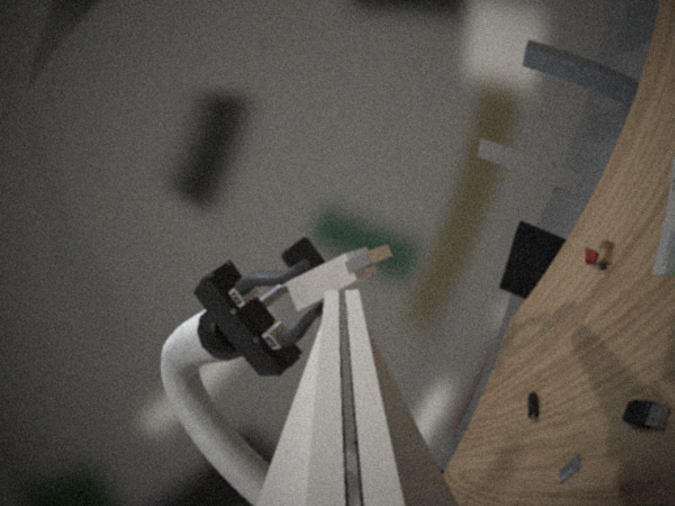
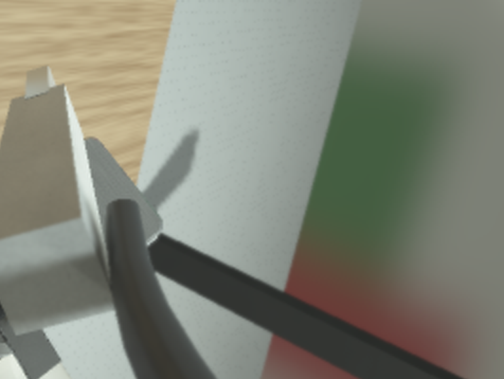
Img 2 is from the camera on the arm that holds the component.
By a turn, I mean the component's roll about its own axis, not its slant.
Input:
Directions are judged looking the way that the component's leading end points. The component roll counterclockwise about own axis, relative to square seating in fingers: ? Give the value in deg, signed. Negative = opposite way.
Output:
19

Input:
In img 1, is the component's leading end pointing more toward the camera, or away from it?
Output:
toward
